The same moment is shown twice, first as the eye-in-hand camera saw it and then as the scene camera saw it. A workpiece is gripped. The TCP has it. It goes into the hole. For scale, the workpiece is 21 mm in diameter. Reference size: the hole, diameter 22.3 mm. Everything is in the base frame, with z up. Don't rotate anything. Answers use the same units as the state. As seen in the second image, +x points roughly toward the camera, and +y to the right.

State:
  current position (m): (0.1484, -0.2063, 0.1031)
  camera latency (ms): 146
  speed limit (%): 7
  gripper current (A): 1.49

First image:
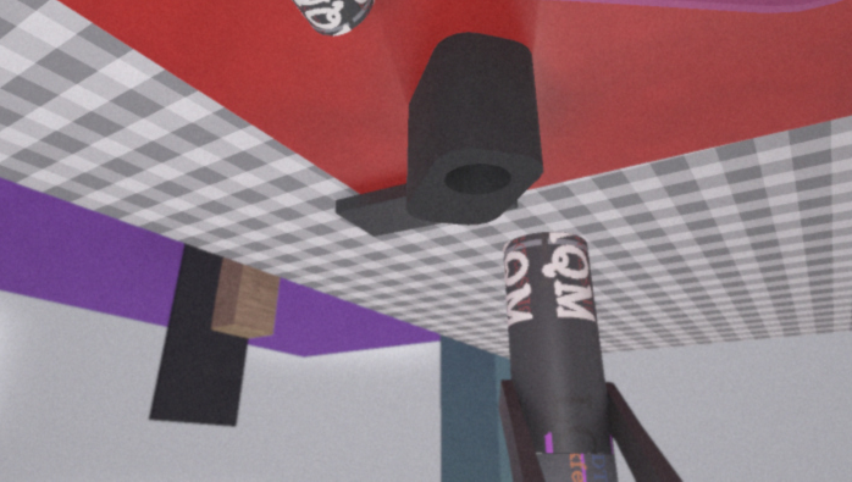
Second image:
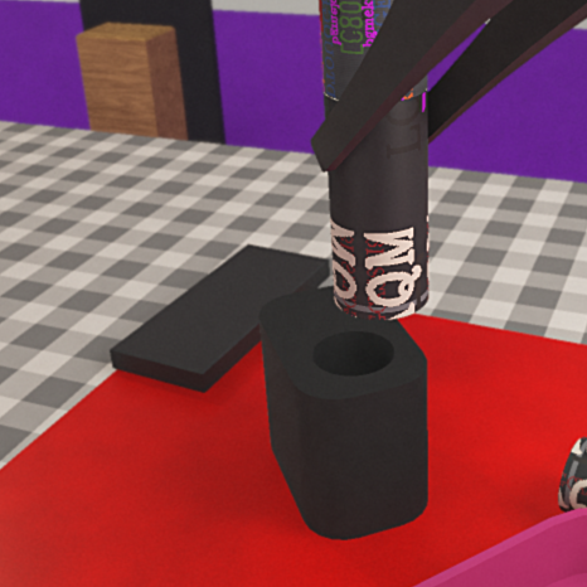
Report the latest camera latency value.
146 ms
